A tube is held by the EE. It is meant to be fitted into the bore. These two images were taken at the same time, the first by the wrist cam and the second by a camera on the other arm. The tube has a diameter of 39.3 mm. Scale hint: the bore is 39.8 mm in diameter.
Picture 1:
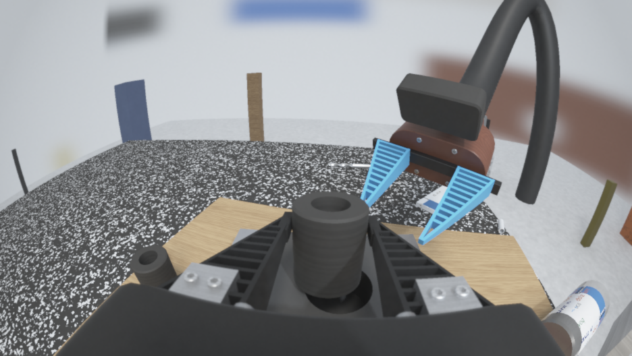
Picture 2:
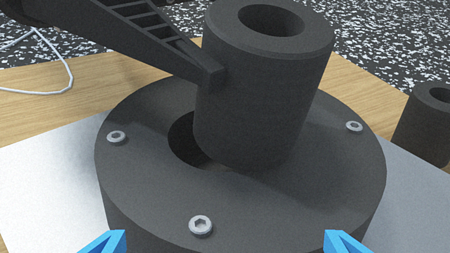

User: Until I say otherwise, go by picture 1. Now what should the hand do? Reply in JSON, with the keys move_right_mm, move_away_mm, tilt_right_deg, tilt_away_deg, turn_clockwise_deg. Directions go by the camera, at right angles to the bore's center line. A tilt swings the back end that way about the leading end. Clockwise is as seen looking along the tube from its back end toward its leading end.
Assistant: {"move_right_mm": 7.2, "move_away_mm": -5.7, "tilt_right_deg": 0, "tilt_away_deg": -8, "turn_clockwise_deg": 0}
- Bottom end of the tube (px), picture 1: [327, 275]
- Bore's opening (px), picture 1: [338, 286]
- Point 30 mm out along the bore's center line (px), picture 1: [342, 247]
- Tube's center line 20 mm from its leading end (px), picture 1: [328, 247]
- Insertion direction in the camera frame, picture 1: [-0.01, 0.91, 0.42]
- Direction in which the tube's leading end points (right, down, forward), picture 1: [-0.02, 0.95, 0.30]
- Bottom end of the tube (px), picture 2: [244, 131]
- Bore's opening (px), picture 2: [219, 135]
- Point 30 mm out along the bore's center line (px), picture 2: [223, 65]
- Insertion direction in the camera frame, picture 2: [-0.05, 0.80, 0.60]
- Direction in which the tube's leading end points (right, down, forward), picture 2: [-0.14, 0.73, 0.67]
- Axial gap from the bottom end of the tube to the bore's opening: 2.8 mm
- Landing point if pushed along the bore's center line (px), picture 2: [243, 137]
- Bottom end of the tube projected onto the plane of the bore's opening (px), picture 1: [326, 278]
